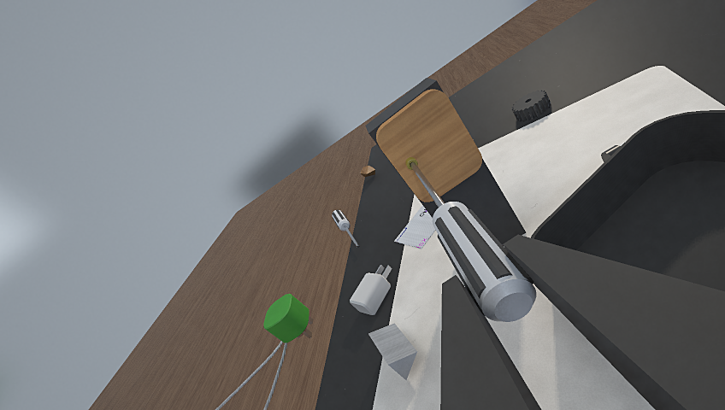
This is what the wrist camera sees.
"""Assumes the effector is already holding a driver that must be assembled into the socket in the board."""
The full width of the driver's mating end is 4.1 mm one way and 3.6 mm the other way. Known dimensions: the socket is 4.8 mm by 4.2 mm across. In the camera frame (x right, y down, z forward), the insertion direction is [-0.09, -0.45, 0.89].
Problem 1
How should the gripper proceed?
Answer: It's lined up and straight, so push it straight in.
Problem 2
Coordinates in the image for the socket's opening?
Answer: (412,164)
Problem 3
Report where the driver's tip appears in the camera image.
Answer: (412,164)
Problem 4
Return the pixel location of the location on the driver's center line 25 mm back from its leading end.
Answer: (421,176)
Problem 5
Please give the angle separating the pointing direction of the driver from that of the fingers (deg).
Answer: 11.1
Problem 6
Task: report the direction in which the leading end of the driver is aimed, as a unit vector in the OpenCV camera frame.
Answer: [-0.09, -0.45, 0.89]
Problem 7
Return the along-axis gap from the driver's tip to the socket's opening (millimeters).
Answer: 0
